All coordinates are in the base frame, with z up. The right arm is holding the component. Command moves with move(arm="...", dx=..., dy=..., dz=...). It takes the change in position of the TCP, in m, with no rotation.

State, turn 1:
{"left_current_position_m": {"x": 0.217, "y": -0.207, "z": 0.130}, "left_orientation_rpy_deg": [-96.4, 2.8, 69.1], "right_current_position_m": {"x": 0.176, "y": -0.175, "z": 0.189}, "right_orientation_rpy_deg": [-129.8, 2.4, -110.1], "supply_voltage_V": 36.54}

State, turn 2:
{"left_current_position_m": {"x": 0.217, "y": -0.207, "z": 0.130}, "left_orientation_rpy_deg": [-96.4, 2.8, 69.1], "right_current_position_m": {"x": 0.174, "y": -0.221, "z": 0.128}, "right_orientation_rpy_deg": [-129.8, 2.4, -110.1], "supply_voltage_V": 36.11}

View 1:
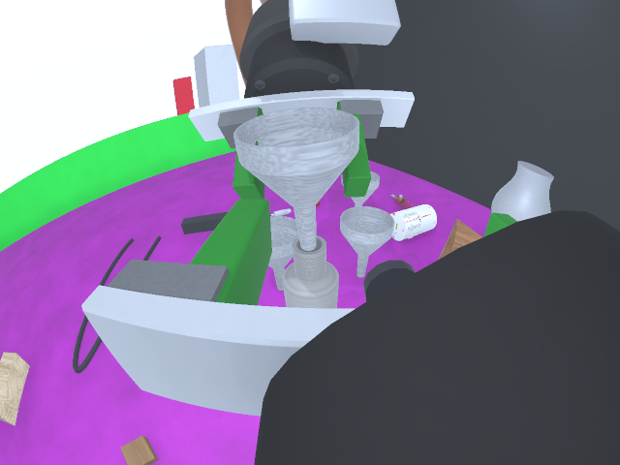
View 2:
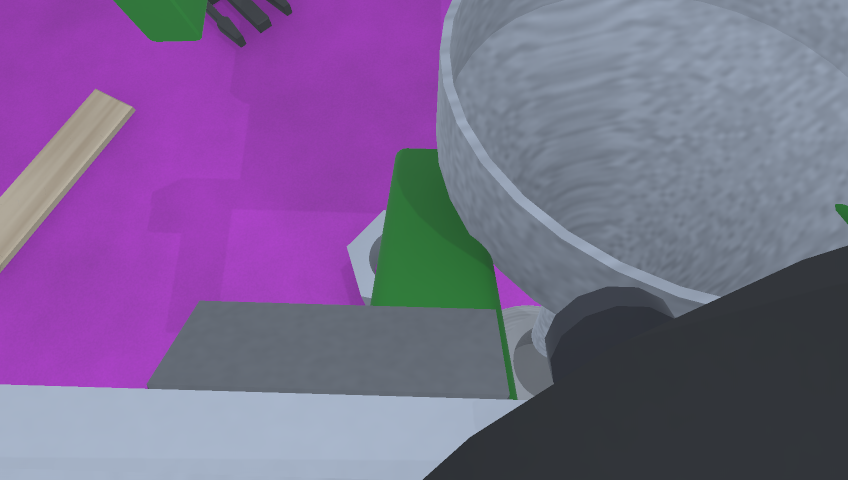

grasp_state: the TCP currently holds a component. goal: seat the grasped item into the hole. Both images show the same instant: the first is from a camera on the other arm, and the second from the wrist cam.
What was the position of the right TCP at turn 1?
{"x": 0.176, "y": -0.175, "z": 0.189}

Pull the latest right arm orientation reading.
[-129.8, 2.4, -110.1]

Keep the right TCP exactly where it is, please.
move(arm="right", dx=0.000, dy=0.000, dz=0.000)

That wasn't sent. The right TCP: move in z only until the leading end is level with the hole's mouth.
move(arm="right", dx=0.000, dy=0.000, dz=-0.002)
